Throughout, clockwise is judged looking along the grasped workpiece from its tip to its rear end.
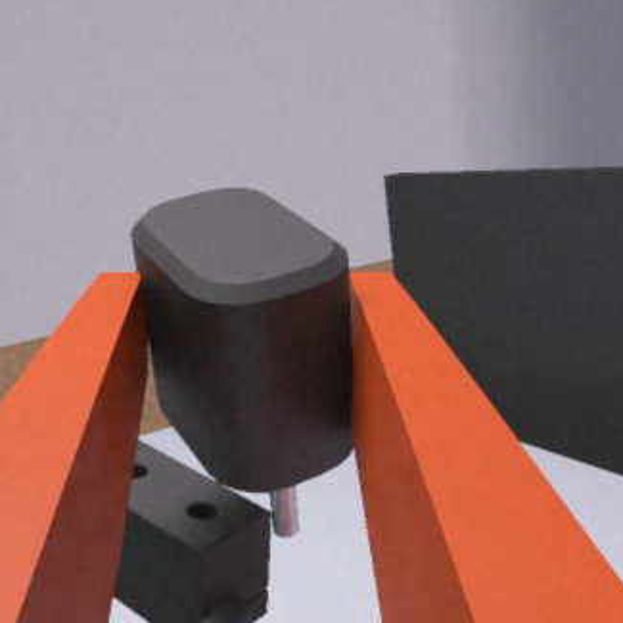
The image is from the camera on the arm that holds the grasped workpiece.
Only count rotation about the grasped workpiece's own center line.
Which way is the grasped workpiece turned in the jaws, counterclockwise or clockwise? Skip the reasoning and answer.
clockwise

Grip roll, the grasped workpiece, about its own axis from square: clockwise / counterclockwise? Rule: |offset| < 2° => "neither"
clockwise
